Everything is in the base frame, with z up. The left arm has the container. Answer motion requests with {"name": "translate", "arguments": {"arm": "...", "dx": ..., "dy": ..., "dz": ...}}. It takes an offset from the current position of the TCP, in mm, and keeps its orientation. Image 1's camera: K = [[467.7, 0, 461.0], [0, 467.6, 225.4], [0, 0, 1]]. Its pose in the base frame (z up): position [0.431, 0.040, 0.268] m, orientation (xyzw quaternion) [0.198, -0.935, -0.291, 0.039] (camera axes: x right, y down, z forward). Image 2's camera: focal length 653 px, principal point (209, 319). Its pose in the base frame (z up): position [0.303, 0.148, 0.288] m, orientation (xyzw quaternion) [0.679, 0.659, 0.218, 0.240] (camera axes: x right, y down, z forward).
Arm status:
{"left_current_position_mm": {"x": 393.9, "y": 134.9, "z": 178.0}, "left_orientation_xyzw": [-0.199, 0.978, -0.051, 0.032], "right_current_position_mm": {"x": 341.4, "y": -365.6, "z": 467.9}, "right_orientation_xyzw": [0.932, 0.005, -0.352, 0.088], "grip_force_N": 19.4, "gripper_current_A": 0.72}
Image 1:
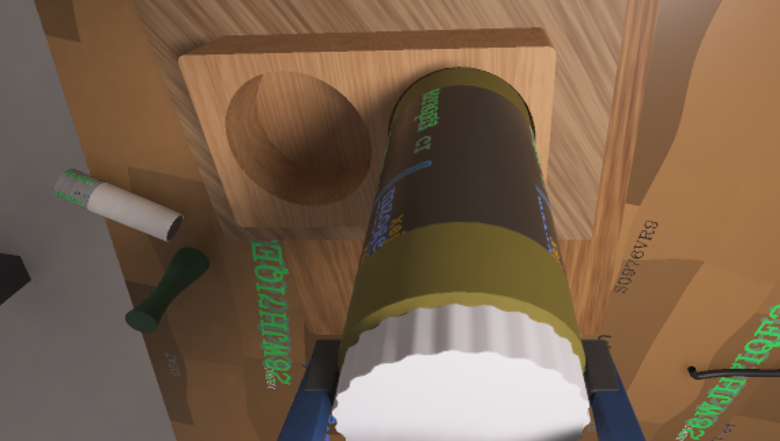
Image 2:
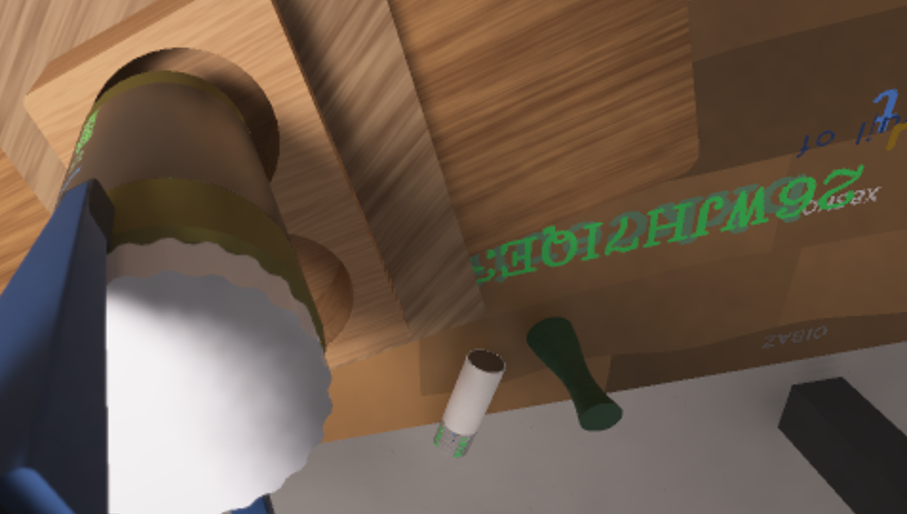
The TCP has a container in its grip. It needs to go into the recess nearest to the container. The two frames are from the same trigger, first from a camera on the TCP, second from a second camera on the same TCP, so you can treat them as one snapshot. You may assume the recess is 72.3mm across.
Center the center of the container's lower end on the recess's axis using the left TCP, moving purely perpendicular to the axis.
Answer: {"name": "translate", "arguments": {"arm": "left", "dx": -2.4, "dy": 6.3, "dz": 0.0}}
